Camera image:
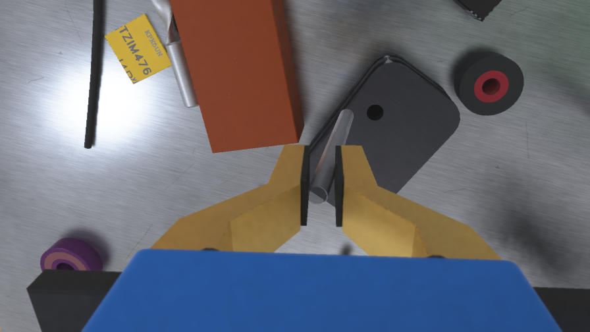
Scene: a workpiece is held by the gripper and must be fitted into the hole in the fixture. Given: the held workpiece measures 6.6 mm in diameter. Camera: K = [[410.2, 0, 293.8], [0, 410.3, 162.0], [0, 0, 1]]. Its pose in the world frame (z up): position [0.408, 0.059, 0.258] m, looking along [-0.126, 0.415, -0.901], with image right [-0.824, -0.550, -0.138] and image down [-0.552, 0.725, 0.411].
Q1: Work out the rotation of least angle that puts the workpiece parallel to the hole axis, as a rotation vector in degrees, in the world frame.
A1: [3, -4, 0]
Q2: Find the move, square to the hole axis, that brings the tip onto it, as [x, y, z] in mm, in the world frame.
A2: [-17.4, -1.3, 0.0]
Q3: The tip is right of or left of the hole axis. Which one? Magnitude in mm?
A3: left, 14 mm
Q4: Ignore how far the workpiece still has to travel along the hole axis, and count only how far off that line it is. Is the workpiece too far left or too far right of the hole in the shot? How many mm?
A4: Left, 14 mm
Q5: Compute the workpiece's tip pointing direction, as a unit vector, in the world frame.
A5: [-0.07, -0.06, -1.00]
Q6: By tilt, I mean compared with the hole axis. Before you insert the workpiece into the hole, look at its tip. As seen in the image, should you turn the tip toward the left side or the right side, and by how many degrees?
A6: The left side, 5 degrees
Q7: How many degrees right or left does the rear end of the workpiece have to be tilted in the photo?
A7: 5° right.
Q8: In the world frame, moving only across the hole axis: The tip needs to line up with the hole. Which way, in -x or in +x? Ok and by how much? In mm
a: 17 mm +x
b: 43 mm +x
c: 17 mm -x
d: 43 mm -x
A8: c
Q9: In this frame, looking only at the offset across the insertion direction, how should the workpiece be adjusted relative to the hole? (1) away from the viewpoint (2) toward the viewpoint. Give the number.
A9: 1
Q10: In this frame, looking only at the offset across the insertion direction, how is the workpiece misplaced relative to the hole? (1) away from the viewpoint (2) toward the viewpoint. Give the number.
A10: 2
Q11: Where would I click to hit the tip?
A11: (346, 115)
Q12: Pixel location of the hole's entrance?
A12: (375, 112)
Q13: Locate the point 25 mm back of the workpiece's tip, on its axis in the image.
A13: (339, 134)
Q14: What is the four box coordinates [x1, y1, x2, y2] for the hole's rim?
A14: [366, 104, 383, 120]
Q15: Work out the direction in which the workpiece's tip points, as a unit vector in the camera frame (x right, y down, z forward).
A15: [0.23, -0.41, 0.88]
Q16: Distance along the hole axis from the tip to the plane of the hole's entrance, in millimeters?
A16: 34 mm
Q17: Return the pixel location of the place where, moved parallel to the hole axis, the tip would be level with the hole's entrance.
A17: (348, 96)
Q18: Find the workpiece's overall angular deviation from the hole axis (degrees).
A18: 5 deg
